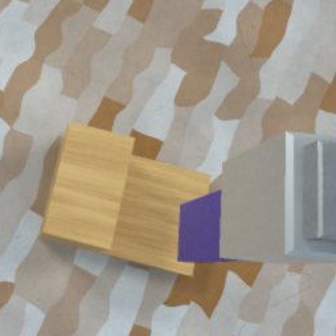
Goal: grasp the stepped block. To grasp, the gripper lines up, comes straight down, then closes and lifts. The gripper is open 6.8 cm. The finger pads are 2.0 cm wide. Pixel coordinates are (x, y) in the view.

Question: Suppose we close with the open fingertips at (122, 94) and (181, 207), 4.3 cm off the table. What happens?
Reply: A finger catches its edge, and pushes it aside.
